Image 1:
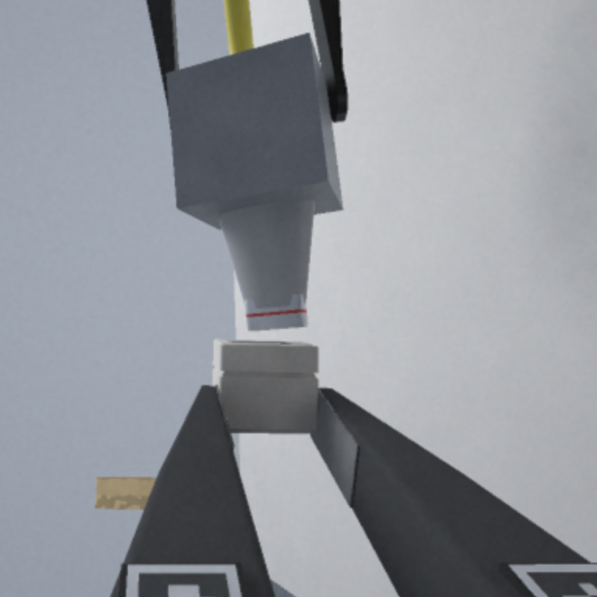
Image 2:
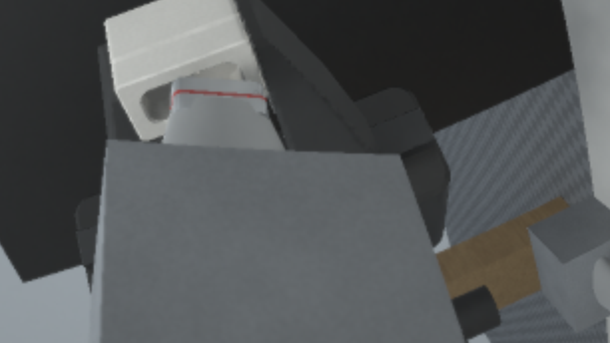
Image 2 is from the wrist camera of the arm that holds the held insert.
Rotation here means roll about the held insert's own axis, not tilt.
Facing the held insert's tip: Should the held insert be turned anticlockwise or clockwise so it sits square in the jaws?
Clockwise
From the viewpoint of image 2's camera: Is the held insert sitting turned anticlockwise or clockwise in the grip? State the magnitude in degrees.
17° clockwise
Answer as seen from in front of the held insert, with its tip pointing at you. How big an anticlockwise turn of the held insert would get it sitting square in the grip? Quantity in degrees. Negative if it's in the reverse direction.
-17
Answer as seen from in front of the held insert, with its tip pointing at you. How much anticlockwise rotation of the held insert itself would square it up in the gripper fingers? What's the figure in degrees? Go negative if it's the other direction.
-17
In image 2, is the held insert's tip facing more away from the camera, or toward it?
Away
